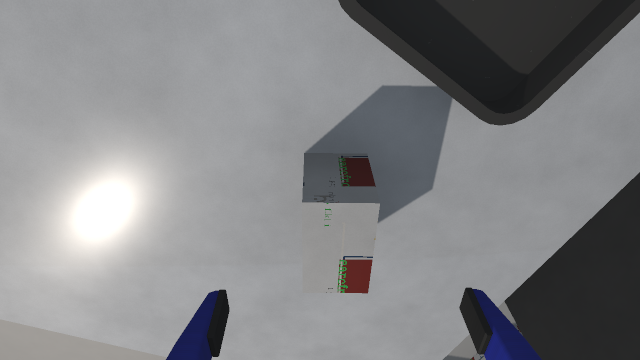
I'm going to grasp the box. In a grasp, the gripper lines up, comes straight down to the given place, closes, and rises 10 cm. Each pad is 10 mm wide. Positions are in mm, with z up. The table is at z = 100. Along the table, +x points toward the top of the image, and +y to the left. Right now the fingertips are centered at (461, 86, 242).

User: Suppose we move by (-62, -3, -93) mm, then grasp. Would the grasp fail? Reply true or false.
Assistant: false
